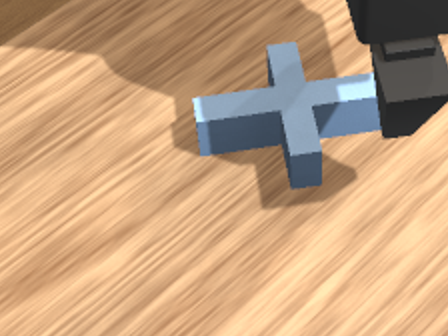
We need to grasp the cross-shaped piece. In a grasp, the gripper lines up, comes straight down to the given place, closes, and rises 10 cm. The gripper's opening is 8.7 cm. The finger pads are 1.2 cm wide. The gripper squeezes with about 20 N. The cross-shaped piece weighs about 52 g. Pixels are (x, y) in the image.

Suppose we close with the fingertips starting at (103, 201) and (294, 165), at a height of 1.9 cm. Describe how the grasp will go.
A finger hits the cross-shaped piece on the way in.
